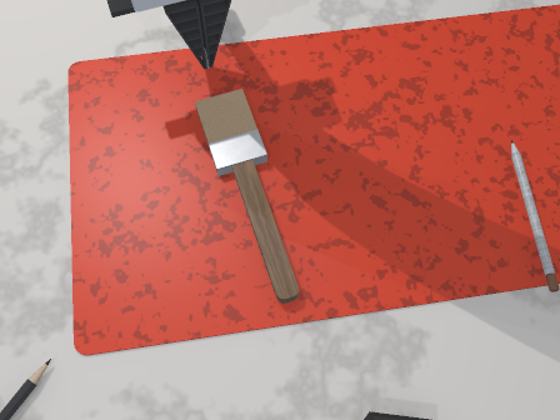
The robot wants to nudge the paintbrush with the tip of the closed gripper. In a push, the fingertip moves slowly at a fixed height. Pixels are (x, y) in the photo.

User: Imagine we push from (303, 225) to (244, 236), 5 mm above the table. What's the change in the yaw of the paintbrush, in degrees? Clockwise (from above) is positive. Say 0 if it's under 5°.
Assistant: 18
